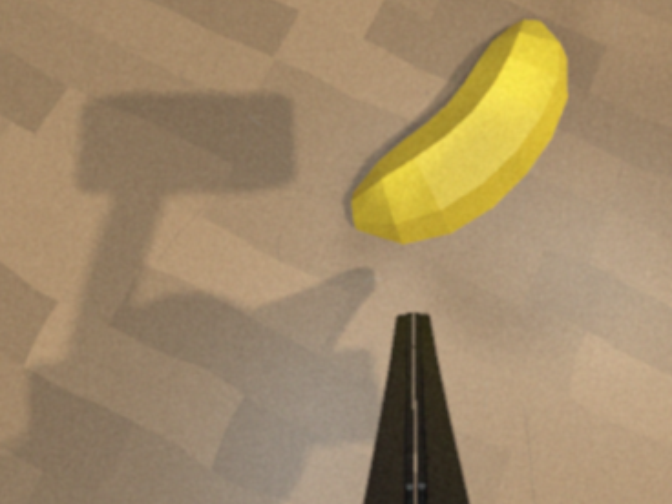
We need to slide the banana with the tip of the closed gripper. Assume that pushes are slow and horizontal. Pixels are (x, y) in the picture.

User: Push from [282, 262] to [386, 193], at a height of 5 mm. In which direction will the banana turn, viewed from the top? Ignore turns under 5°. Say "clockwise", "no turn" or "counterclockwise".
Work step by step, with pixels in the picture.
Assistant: In the picture, it goes mostly right.
The center of mass is at [477, 133]. Projected to the push's height, it's at [474, 137].
The push's line passes through the center of mass.
Pushing right, through the center of mass, slides it with almost no turn.
Answer: no turn
